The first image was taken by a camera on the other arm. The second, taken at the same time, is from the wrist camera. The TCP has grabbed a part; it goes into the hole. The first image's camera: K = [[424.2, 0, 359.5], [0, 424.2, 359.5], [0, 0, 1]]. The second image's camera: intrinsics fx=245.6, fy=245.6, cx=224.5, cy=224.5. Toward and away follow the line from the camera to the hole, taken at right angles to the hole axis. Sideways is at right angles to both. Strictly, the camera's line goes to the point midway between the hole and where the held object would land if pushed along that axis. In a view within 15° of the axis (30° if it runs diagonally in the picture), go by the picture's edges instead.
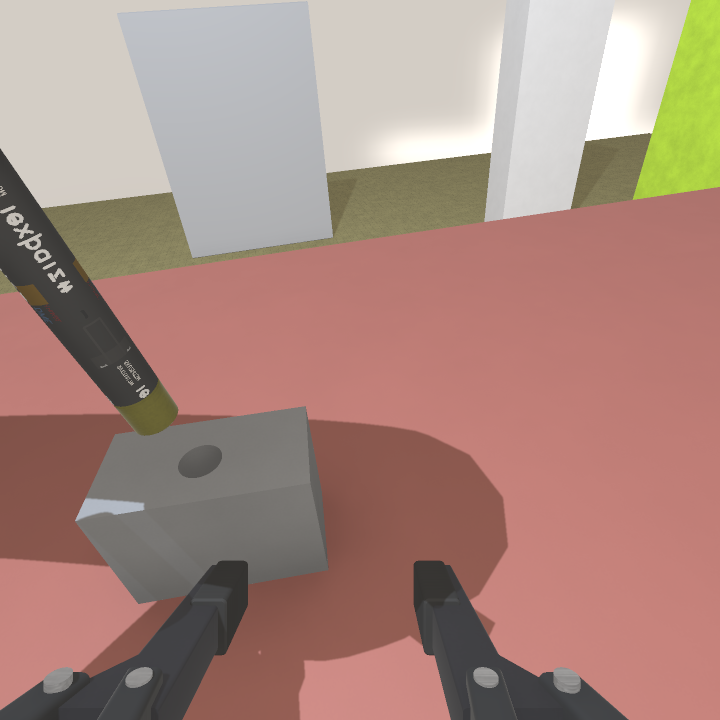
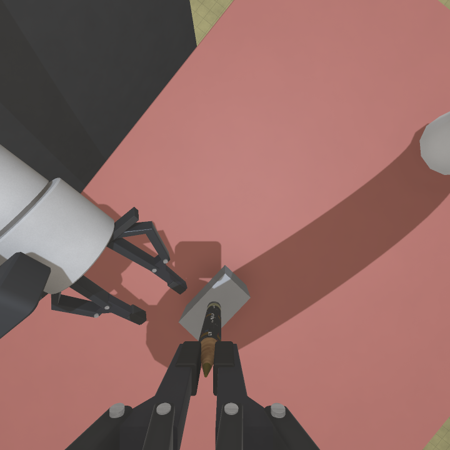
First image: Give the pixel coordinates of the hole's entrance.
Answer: (200, 460)

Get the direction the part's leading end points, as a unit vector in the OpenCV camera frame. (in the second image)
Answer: [-0.02, 0.14, 0.99]

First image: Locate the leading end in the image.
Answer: (157, 419)

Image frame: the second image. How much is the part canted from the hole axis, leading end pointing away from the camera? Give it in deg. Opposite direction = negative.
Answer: 9

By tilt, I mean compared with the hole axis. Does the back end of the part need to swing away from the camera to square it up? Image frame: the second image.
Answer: Yes

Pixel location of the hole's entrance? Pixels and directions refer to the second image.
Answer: (214, 308)

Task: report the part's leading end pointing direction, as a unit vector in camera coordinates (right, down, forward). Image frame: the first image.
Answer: [0.18, 0.74, 0.65]

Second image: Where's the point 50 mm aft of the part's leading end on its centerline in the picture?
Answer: (212, 322)

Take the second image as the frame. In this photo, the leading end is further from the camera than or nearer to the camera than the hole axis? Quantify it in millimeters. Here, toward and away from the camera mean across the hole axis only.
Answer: nearer, 6.9 mm

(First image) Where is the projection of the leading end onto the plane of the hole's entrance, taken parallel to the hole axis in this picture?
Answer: (182, 471)

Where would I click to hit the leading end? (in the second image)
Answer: (214, 310)

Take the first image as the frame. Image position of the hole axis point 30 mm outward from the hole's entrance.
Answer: (173, 397)

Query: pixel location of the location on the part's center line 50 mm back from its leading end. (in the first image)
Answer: (57, 286)

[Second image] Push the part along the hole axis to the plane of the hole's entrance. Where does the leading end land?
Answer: (215, 302)

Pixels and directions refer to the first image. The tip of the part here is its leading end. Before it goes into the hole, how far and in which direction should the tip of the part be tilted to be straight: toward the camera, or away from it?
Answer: 2° toward the camera

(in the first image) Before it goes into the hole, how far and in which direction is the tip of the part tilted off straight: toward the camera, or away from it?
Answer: 2° away from the camera
